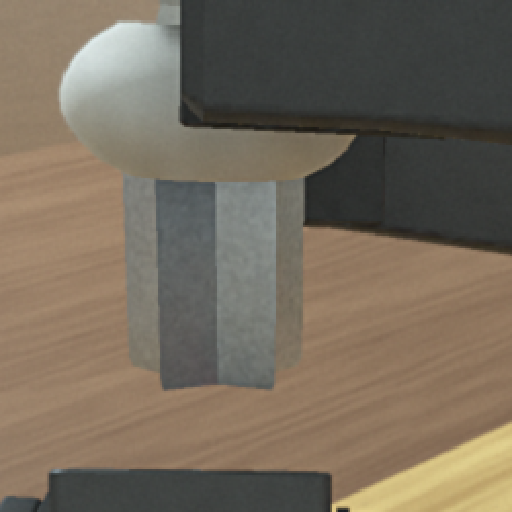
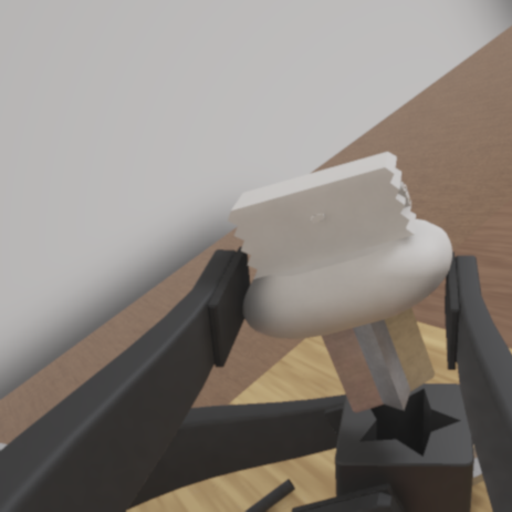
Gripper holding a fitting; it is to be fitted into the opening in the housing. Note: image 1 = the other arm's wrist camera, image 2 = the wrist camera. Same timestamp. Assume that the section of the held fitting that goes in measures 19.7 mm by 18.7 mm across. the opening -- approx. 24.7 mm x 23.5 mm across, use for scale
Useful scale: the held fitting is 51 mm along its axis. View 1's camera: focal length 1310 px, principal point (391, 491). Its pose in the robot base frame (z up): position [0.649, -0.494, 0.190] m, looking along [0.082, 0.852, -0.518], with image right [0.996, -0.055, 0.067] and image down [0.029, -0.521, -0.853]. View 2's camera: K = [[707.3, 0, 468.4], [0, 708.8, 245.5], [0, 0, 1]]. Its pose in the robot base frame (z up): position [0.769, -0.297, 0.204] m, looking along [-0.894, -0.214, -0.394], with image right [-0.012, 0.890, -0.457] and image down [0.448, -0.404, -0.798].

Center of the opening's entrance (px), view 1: (193, 470)
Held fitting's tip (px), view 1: (217, 372)
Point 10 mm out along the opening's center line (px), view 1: (194, 382)
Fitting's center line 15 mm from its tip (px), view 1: (215, 237)
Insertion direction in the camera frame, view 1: [-0.01, 1.00, 0.02]
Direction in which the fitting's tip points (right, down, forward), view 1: [-0.03, 0.94, 0.33]
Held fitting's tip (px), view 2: (392, 388)
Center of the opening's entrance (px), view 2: (406, 420)
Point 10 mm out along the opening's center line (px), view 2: (407, 385)
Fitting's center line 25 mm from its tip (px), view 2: (355, 294)
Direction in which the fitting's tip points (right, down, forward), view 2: [0.26, 0.87, 0.41]
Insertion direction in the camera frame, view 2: [-0.05, 0.90, 0.43]
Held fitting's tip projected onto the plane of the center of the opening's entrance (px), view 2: (391, 426)
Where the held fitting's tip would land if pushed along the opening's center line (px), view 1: (216, 470)
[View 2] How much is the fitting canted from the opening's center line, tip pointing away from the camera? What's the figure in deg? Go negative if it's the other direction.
-2.0
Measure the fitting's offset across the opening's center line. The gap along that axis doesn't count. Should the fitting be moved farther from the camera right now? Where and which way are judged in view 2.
Yes
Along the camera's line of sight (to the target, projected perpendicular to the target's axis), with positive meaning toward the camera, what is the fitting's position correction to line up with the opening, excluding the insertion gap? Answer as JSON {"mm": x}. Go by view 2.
{"mm": -2.4}
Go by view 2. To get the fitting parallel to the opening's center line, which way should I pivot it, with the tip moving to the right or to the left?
Left
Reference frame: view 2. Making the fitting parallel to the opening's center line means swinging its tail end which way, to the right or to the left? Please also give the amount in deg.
18.3° right
